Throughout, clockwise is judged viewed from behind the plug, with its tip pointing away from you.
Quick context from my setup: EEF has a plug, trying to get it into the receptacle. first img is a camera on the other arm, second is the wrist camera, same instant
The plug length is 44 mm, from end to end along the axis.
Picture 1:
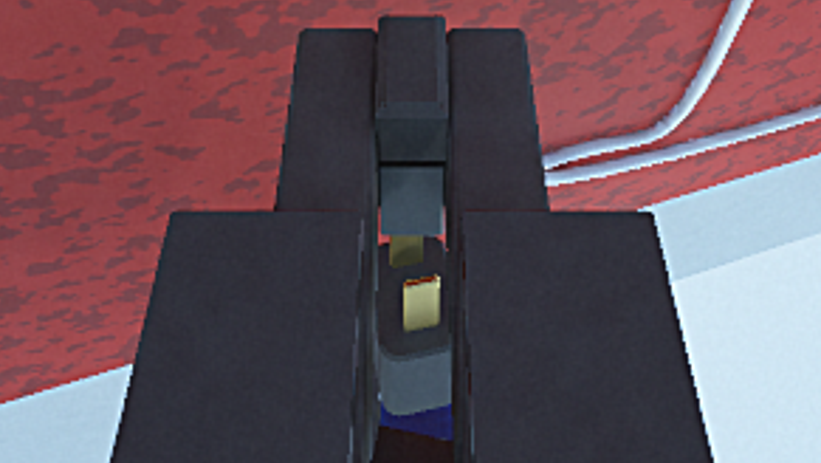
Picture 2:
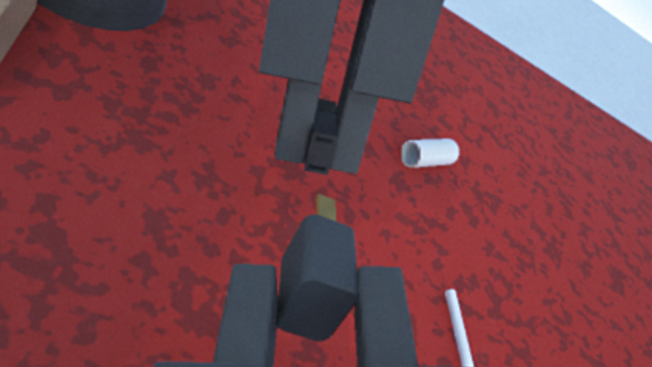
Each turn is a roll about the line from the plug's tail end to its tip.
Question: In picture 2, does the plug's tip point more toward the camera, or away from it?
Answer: Away
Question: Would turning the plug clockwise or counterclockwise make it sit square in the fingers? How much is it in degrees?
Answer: Counterclockwise, 23.7 degrees
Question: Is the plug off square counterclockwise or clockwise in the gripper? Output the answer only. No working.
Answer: Clockwise
